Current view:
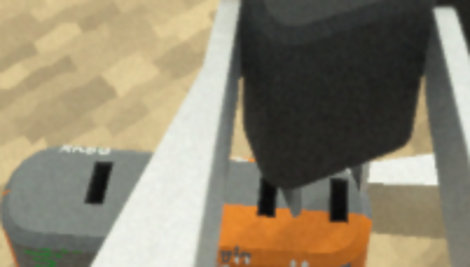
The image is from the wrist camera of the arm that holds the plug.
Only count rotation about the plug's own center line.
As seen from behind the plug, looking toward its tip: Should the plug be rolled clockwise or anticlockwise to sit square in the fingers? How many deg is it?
24 degrees clockwise
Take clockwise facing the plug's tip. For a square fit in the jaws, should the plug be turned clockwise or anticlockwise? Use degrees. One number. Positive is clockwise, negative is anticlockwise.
-24
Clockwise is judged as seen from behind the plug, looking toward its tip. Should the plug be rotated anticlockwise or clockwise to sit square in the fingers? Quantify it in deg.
24 degrees clockwise
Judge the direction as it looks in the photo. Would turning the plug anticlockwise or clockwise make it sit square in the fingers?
clockwise
